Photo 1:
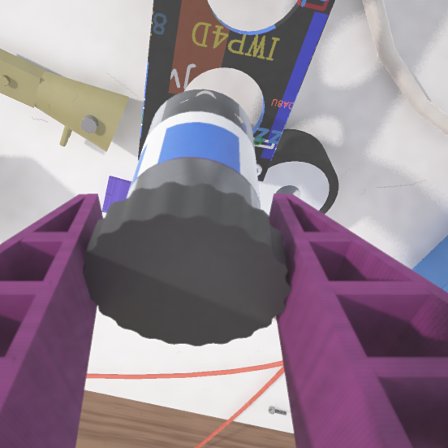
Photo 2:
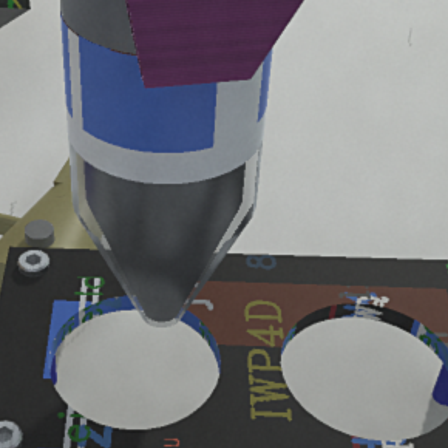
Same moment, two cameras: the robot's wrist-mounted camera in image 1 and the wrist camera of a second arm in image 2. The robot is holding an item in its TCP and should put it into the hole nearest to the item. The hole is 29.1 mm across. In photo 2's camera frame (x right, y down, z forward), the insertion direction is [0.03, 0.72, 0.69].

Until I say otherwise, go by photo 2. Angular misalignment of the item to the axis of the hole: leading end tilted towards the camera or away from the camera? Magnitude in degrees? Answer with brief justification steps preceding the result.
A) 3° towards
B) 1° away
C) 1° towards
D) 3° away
Leading end at [161, 312]
30 mm back along its center line: [164, 170]
If it were straight, that would be at [165, 177]
The difference has a component of 6.9 px away from the camera
At about 4.23 px/mm, that's 6.9 / 4.23 = 1.6 mm
Its back end leans asin(1.6 / 30) = 3° that way, so its leading end points towards the camera
Final answer: A

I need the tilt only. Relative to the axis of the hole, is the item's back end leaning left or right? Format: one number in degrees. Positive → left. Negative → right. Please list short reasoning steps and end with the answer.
Leading end at [161, 312]
30 mm back along its center line: [164, 170]
If it were straight, that would be at [165, 177]
The difference has a component of 1.6 px left
At about 6.71 px/mm, that's 1.6 / 6.71 = 0.2 mm
Its back end leans asin(0.2 / 30) = 0° that way
Final answer: 0

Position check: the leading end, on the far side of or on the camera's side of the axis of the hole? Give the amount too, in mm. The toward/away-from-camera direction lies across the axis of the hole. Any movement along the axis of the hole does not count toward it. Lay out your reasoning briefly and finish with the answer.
Photo 2: leading end at [161, 312], hole at [134, 358]
Photo 1: leading end at [205, 101], hole at [221, 111]
Let g be the gap along the axis, d the offset away from photo 2's camera, and s the offset to the right in photo 2
s ≈ 4.4 mm
In photo 2 it looks 7.7 mm out along the axis: 0.64 g + 0.77 d - 0.02 s = 7.7
In photo 1 it looks -4.9 mm across the axis (right is positive): -0.95 d + 0.31 s = -4.9
Solving: g = 4.2 mm, d = 6.6 mm
Final answer: 6.6 mm to the far side
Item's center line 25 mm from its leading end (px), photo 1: [200, 140]
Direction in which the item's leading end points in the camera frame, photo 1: [0.09, -0.69, 0.72]
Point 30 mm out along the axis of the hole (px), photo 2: [134, 227]
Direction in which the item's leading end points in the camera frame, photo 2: [0.03, 0.76, 0.65]
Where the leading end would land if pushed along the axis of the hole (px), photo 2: [160, 329]
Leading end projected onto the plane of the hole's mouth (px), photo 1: [205, 96]
